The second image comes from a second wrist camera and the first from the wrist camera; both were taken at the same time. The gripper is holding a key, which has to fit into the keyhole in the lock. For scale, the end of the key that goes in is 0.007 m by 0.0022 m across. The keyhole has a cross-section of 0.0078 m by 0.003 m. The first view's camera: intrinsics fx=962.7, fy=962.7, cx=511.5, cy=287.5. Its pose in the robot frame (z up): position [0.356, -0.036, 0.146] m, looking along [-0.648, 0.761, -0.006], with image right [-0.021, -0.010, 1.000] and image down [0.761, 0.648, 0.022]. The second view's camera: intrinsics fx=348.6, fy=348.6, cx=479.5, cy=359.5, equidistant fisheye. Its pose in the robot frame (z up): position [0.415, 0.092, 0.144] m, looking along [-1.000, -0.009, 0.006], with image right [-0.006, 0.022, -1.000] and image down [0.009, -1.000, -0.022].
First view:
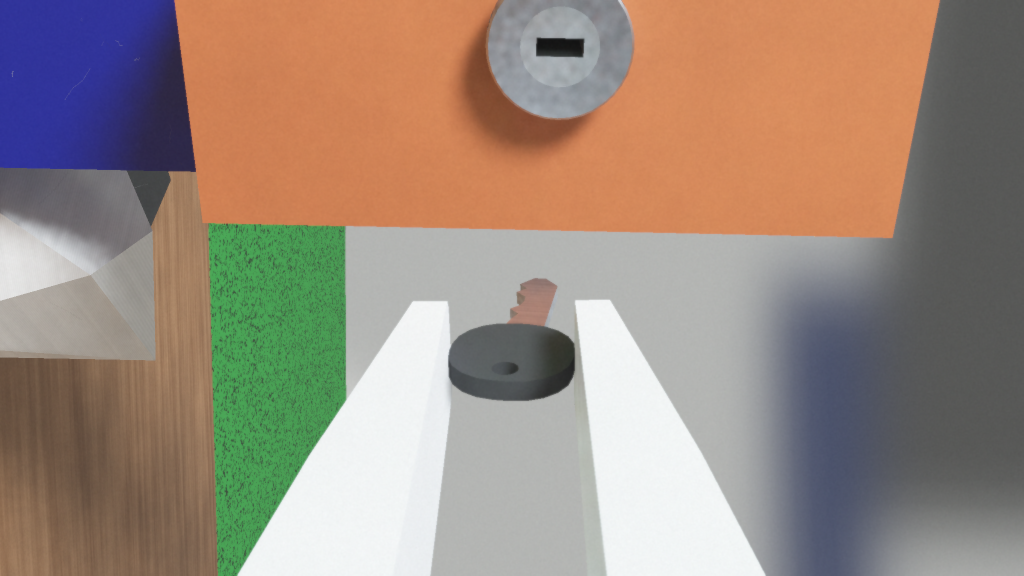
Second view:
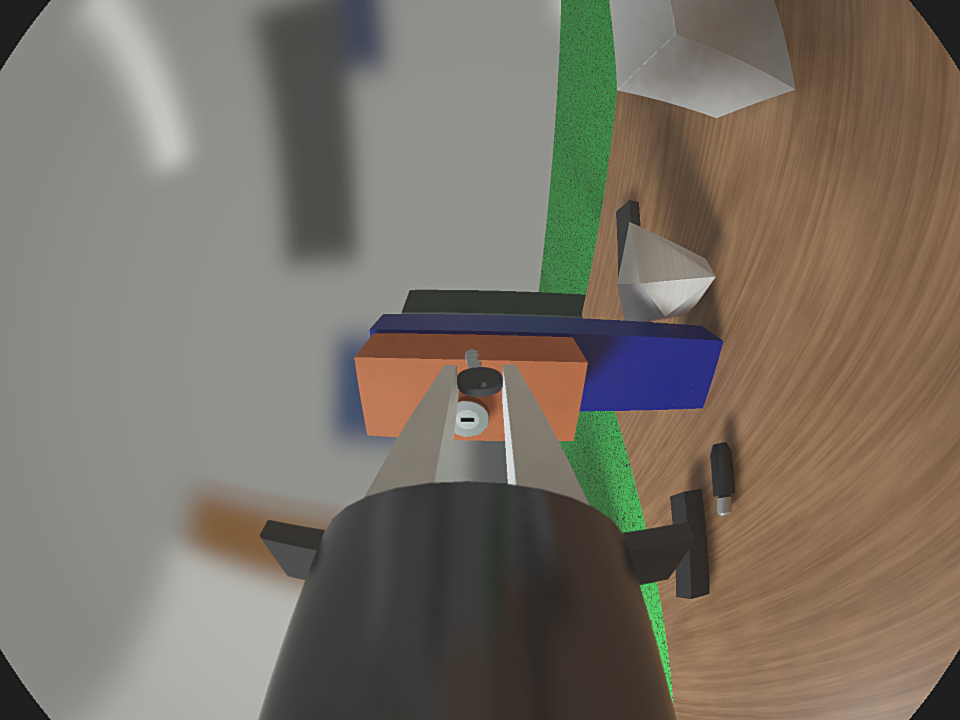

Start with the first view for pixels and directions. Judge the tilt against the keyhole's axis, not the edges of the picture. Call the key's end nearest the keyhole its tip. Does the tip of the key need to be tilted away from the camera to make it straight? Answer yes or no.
no
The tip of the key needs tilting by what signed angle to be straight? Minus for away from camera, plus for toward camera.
+2°
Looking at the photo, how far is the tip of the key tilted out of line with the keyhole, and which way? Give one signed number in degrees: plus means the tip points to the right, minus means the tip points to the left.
9°
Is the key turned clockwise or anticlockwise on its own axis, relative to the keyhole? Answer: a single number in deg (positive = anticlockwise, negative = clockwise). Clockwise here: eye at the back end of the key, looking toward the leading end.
2
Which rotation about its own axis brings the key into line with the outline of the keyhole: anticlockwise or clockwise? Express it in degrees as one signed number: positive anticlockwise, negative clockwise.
-2
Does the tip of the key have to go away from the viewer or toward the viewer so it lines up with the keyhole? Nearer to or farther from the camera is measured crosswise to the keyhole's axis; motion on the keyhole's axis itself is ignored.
Toward
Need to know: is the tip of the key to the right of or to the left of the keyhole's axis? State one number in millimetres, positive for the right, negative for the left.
-6.0
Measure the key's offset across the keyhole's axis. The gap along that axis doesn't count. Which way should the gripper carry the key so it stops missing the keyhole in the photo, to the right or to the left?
It should carry it to the right.
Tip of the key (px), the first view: (540, 284)
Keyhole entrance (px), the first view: (560, 47)
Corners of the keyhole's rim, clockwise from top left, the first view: (536, 37), (584, 38), (583, 57), (535, 56)
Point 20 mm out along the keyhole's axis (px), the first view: (564, 74)
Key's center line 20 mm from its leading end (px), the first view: (522, 333)
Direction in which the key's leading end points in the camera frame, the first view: [0.17, -0.40, 0.90]
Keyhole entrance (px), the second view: (467, 419)
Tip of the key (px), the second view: (471, 351)
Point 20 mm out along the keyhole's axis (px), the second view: (465, 442)
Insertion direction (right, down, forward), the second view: [0.01, -0.42, 0.91]
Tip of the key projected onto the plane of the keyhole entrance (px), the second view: (471, 350)
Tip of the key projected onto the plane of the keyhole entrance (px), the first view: (540, 280)
